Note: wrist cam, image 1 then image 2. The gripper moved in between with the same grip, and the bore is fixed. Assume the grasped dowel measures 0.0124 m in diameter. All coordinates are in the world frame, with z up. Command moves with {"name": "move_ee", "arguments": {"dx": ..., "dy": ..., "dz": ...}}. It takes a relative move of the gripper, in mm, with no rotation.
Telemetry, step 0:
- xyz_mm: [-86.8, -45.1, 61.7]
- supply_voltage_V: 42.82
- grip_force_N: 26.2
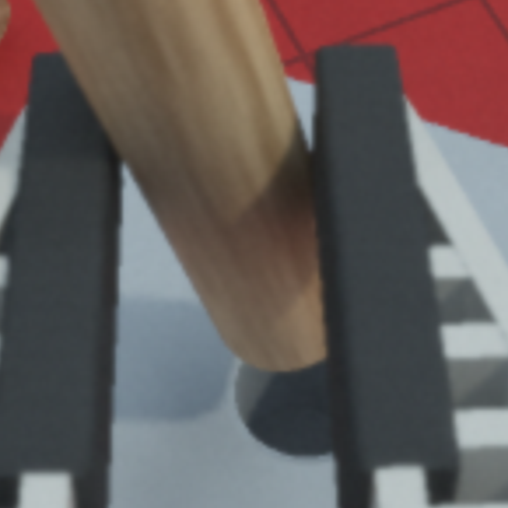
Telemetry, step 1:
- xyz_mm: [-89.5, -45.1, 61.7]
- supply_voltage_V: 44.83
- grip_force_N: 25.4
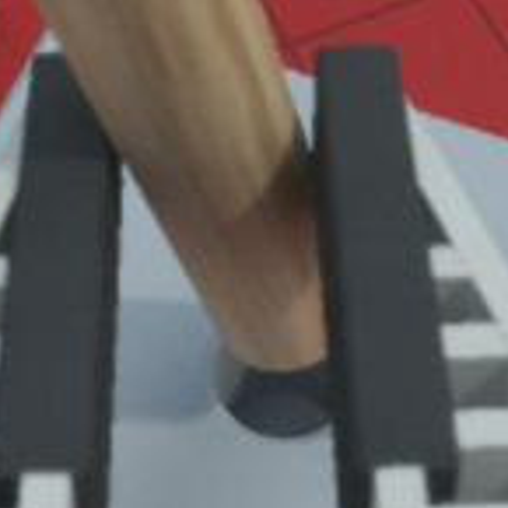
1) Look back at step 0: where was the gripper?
[-86.8, -45.1, 61.7]
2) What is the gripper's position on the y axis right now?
-45.1
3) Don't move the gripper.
{"name": "move_ee", "arguments": {"dx": 0.0, "dy": 0.0, "dz": 0.0}}
